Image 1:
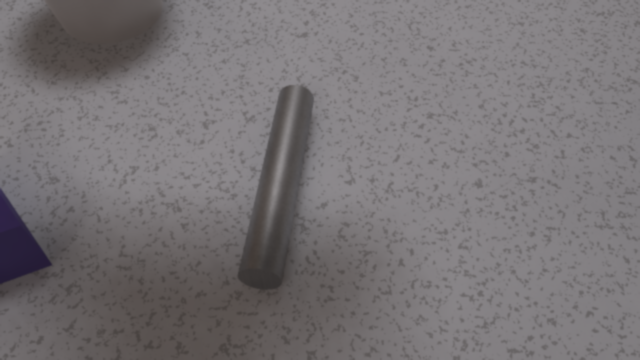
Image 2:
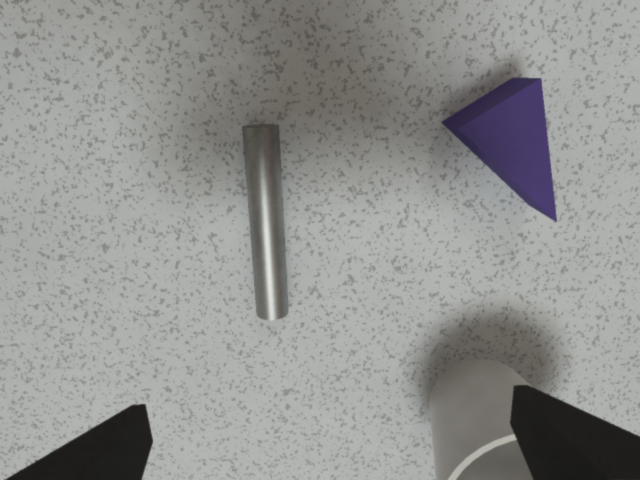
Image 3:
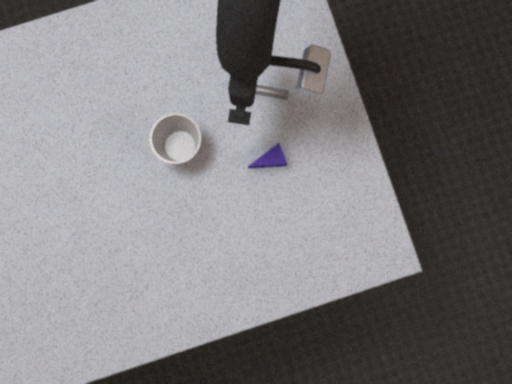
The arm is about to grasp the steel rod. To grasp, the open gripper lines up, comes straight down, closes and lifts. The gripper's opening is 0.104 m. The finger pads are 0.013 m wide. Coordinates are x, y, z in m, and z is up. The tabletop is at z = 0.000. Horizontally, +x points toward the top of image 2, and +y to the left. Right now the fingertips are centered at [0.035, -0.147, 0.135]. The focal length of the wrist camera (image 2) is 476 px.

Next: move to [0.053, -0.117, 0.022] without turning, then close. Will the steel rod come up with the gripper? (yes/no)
no

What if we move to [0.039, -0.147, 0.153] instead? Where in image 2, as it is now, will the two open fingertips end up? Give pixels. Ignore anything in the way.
[124, 461] and [542, 440]
